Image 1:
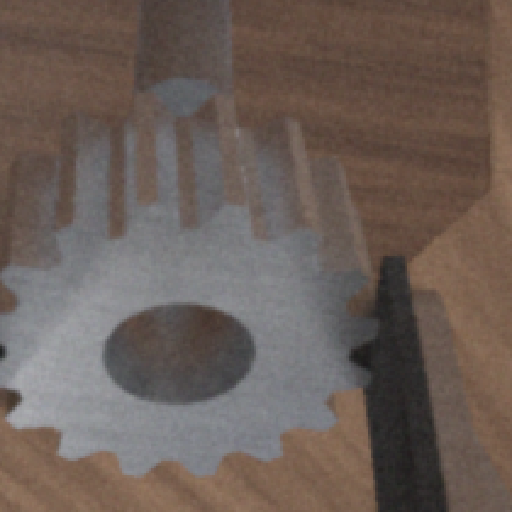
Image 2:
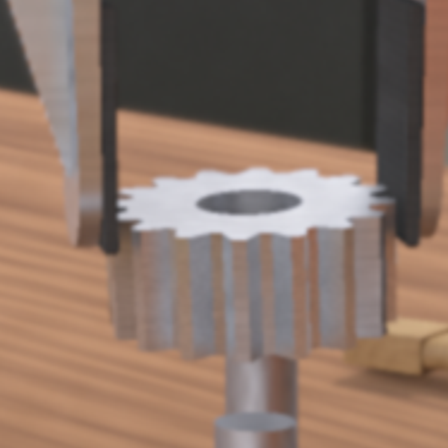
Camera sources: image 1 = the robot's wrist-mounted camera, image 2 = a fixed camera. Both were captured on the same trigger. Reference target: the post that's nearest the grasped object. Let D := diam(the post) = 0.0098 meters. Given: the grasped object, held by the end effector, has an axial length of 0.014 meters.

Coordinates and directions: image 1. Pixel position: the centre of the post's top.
(183, 118)
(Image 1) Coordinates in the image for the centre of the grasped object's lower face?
(172, 240)
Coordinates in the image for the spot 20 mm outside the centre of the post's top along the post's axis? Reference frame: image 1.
(181, 273)
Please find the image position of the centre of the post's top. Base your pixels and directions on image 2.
(255, 421)
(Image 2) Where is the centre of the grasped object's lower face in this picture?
(253, 320)
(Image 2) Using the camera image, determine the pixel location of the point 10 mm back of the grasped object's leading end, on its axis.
(250, 238)
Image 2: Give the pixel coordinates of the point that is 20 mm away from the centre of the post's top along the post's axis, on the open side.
(255, 254)
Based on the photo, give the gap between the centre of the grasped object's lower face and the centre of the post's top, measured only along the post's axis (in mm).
11
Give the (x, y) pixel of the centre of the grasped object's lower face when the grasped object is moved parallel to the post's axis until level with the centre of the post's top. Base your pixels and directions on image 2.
(253, 410)
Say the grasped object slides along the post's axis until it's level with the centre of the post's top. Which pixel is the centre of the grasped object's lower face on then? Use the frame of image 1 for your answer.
(174, 160)
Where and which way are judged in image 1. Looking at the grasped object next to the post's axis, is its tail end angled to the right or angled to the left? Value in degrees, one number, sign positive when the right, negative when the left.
2.7
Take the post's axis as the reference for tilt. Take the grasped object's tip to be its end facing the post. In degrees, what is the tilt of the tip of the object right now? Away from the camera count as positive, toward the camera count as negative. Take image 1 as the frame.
+3.9°
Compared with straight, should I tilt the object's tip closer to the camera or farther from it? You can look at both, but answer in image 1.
Closer to the camera.
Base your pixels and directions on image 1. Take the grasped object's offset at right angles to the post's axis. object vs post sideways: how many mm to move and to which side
1 mm, right
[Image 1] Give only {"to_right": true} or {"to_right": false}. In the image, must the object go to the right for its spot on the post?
{"to_right": true}
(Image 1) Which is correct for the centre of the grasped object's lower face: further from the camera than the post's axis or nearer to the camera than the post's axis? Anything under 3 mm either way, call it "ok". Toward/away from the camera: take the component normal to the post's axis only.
further
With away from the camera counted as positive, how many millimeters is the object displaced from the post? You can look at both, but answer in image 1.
6 mm
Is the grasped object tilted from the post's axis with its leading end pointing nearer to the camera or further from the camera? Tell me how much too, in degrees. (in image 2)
4.3° further
